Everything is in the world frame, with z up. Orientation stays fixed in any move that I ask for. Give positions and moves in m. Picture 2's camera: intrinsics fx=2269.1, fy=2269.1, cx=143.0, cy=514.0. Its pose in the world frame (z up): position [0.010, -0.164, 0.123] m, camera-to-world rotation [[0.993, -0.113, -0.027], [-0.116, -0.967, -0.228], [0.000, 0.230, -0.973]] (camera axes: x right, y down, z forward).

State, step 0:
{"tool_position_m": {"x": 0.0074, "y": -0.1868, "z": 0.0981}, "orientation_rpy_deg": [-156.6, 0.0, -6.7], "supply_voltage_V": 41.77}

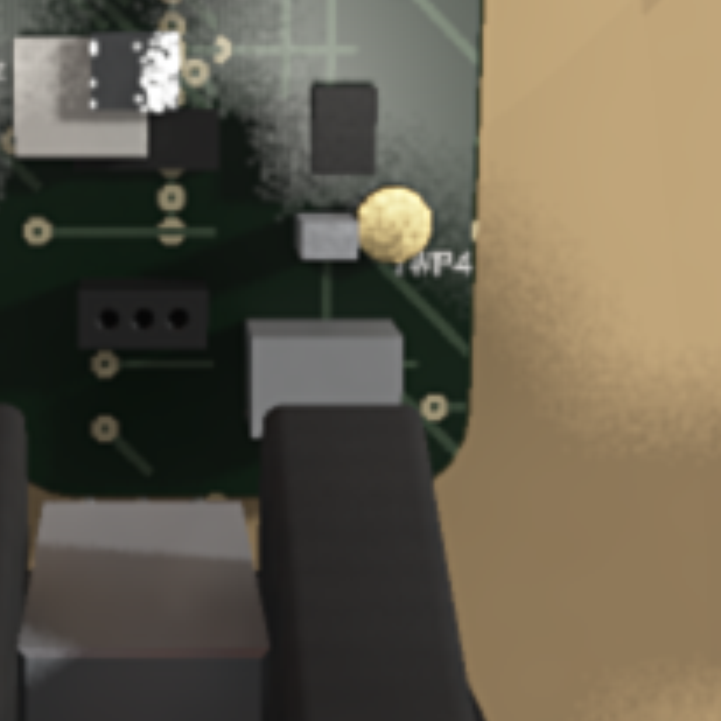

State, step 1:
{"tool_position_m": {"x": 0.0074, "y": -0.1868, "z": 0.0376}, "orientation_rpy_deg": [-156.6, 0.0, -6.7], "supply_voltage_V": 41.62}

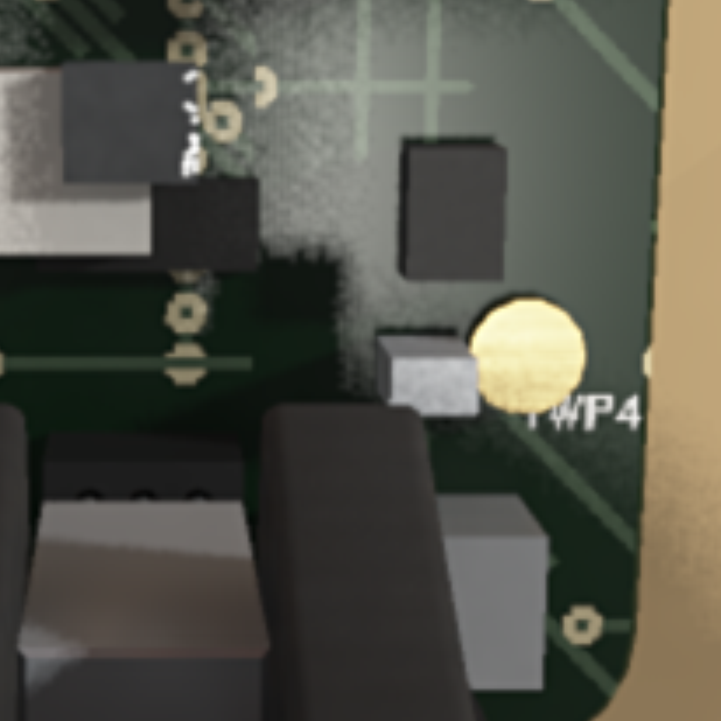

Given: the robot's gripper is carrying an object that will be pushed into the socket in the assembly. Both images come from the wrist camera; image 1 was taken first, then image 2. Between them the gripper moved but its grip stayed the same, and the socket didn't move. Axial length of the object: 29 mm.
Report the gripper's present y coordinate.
-0.1868

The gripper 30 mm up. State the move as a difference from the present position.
{"x": 0.0000, "y": 0.0000, "z": 0.0300}

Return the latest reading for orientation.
[-156.6, 0.0, -6.7]
